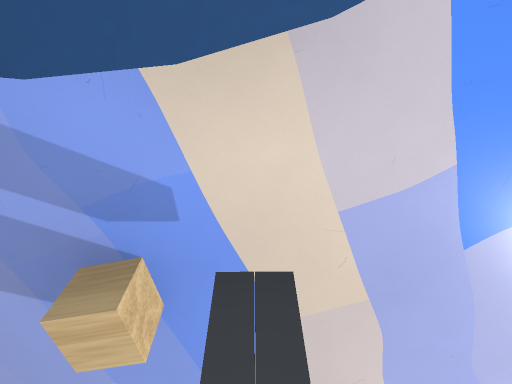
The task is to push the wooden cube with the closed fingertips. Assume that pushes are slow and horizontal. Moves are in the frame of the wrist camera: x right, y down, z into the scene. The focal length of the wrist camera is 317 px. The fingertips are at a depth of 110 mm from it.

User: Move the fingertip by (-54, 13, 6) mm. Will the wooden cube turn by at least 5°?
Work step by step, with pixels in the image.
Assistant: The push goes from (254, 285) to (107, 316).
In the image, it goes mostly left.
The center of mass is at (110, 312). Projected to the push's height, it's at (101, 329).
The push's line passes above the center of mass.
Pushing left, above the center of mass, turns it counterclockwise.
Answer: Yes.

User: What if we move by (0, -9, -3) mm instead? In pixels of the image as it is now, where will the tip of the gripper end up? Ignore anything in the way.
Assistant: (254, 261)

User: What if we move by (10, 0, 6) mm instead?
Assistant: (282, 280)
